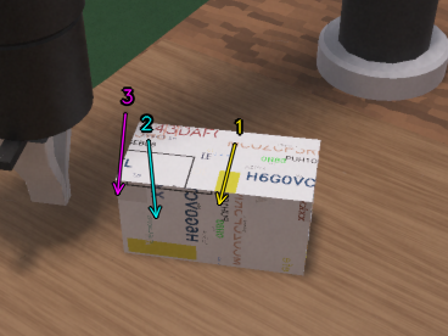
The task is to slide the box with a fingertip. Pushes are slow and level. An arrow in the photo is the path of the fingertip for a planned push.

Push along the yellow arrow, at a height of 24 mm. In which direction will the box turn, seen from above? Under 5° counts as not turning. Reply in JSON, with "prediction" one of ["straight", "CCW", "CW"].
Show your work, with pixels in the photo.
The push goes from (234, 144) to (219, 203).
In the photo, it goes mostly down.
The center of mass is at (220, 197).
The push's line passes through the center of mass.
Pushing down, through the center of mass, slides it with almost no turn.
Answer: {"prediction": "straight"}
